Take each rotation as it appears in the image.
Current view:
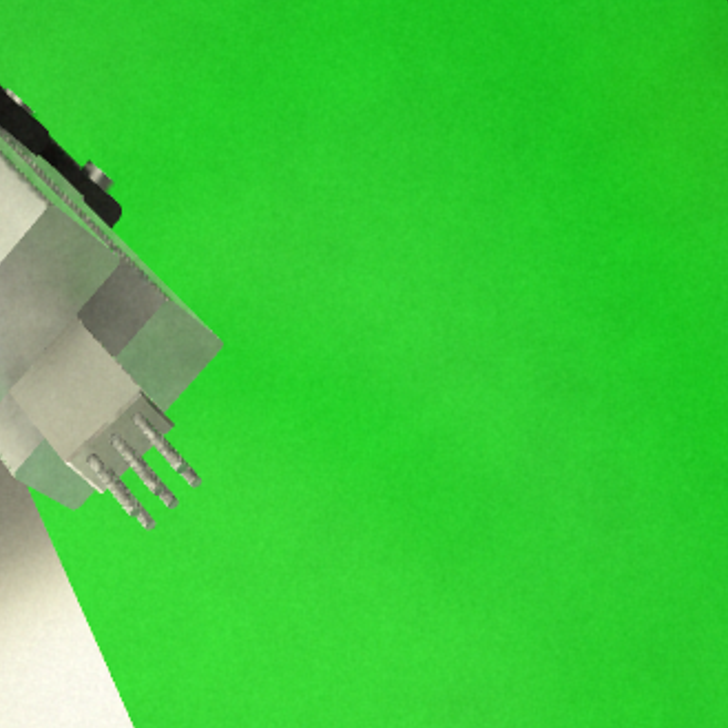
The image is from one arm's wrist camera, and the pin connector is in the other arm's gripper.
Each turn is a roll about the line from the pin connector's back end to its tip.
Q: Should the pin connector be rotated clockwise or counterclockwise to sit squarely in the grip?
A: counterclockwise
